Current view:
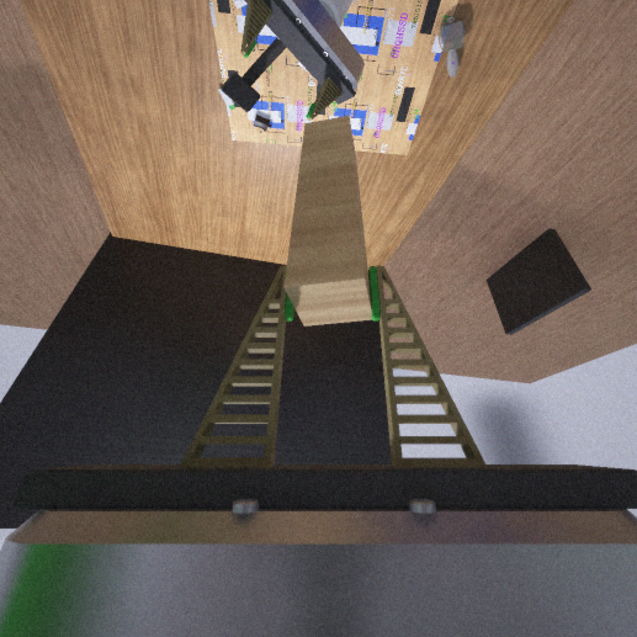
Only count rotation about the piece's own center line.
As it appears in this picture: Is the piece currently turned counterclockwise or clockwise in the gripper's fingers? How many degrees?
Counterclockwise, 11 degrees
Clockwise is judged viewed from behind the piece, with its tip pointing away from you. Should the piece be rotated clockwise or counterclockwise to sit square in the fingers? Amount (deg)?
Clockwise, 11 degrees
